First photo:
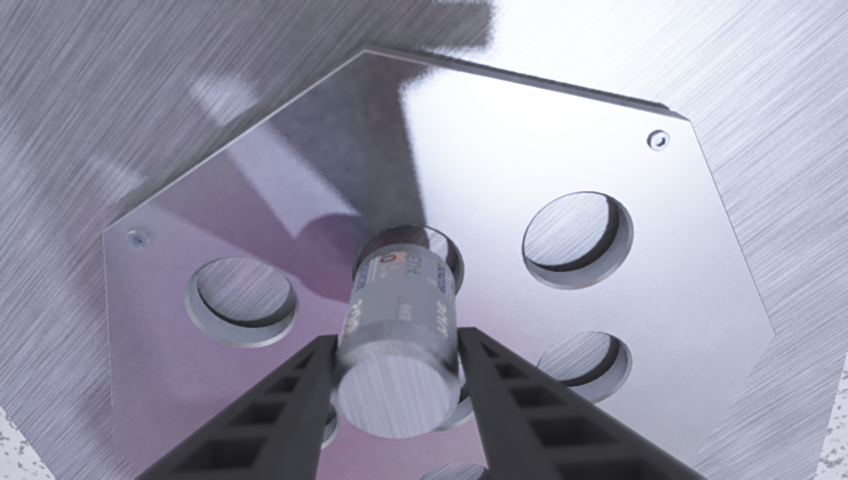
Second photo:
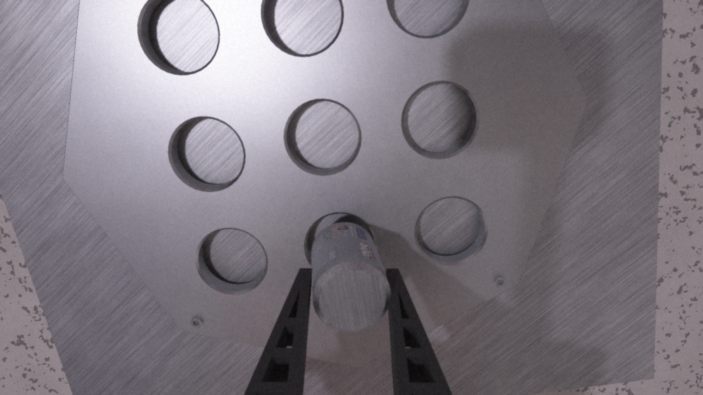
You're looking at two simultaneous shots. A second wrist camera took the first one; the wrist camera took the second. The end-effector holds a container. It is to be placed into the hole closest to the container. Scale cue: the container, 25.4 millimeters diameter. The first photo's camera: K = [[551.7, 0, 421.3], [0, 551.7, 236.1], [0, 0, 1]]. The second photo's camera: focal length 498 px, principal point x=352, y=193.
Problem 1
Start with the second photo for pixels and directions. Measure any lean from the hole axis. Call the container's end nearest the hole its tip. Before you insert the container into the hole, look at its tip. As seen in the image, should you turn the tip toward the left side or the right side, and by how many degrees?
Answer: The right side, 5 degrees

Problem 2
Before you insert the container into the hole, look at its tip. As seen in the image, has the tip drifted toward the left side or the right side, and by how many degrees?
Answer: The left side, 5 degrees

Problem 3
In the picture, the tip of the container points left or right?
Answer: left

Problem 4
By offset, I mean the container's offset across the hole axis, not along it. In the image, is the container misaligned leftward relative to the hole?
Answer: No

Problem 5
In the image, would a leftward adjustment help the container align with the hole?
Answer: Yes
